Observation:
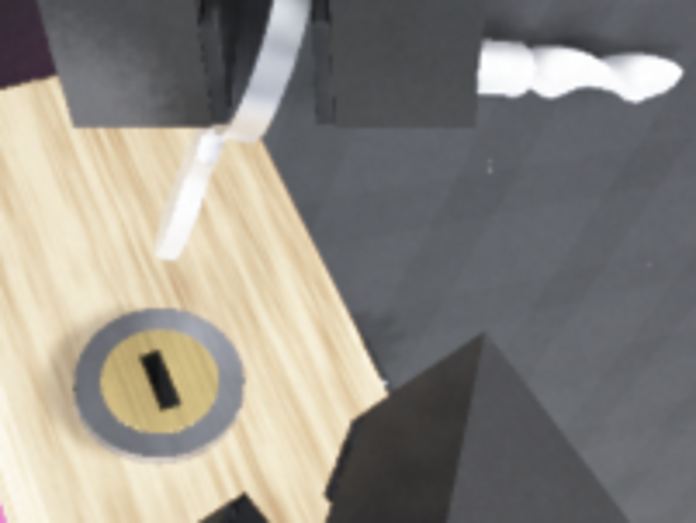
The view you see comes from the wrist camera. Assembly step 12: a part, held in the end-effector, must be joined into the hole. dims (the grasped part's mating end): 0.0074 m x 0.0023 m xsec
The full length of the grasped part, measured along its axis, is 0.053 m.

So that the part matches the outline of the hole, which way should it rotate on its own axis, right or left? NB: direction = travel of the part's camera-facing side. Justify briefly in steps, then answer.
Across its leading end, its midline runs from (155, 248) to (174, 252)
Matched to the hole, that would run from (155, 252) to (173, 249)
So it's rolled about 24° left
Answer: right
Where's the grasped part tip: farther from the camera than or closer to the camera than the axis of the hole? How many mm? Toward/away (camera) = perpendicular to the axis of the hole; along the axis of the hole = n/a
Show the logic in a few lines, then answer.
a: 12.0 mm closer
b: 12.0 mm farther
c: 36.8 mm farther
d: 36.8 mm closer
Leading end at (164, 250), hole at (160, 380)
Gap along the axis ≈ 8.8 mm
Pushed straight in, it lands at (162, 291)
Its miss has a component of 88.5 px farther from the camera
Scale that way ≈ 7.39 px/mm
Offset = 88.5 / 7.39 = 12.0 mm
Answer: b
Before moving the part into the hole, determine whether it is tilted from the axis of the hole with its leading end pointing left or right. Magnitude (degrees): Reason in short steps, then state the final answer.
Leading end at (164, 250)
30 mm back along its center line: (236, 73)
If it were straight, that would be at (174, 83)
The difference has a component of 61.8 px right
At about 9.91 px/mm, that's 61.8 / 9.91 = 6.2 mm
Its rear end leans asin(6.2 / 30) = 12° that way, so its leading end points left
Answer: left, 12°
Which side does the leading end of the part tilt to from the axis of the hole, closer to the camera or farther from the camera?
closer
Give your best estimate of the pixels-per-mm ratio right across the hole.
8.8
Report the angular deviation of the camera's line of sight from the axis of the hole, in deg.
29°
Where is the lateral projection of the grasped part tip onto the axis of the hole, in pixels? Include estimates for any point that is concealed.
(162, 340)
